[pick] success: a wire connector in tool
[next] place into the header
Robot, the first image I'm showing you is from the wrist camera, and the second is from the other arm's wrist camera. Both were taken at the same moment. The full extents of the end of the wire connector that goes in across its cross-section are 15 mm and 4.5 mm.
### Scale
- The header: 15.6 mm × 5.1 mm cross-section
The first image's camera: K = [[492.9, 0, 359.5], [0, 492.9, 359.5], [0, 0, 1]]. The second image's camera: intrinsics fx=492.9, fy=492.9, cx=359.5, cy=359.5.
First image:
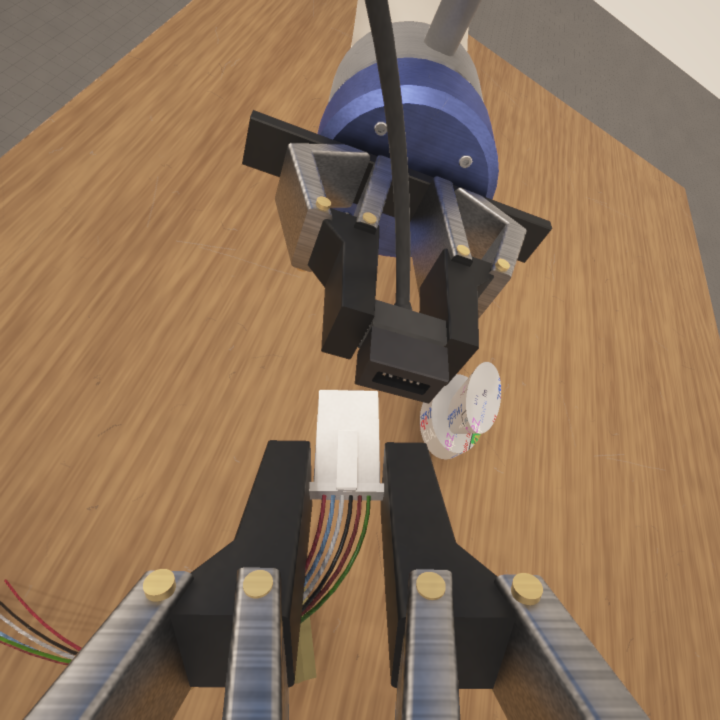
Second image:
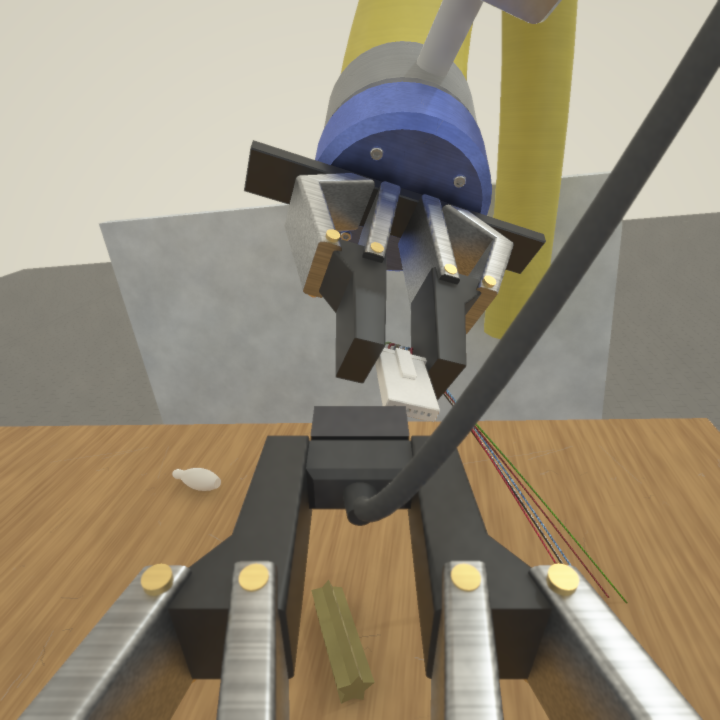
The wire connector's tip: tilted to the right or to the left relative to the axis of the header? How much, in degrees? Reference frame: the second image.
right, 4 degrees
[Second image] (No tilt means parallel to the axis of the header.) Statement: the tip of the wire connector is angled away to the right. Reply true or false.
true
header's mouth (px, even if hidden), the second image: [360, 424]
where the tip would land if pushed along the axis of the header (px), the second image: [414, 427]
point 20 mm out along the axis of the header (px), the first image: [399, 449]
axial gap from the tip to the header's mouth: 7.1 mm
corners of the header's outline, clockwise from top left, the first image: [377, 370], [431, 385], [423, 395], [371, 381]
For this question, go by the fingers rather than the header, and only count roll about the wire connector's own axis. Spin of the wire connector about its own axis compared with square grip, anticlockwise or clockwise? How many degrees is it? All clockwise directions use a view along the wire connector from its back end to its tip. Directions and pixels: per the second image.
0 degrees
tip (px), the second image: [412, 411]
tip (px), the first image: [348, 394]
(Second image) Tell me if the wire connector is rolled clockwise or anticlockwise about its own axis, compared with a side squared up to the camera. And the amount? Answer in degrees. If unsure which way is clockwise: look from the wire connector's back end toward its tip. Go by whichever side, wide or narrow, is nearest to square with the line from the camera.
anticlockwise, 32 degrees
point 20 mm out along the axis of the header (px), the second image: [360, 380]
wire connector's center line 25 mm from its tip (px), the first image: [346, 486]
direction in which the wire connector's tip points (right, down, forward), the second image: [0.07, 0.52, -0.85]
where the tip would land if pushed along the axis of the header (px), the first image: [350, 372]
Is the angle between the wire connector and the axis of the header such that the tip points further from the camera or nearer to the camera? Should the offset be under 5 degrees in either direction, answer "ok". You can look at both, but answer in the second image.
ok
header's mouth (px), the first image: [401, 383]
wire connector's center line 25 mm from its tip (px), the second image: [399, 362]
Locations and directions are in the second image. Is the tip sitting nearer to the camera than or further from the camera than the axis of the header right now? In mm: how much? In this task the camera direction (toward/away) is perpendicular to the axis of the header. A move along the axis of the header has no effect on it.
further, 2.5 mm
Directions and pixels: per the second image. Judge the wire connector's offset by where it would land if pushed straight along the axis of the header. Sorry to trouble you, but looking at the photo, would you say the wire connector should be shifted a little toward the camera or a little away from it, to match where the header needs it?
toward
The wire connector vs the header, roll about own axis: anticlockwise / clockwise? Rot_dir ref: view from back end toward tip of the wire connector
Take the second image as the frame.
anticlockwise
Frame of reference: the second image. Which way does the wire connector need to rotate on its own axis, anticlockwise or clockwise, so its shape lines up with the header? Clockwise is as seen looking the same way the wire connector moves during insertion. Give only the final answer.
clockwise
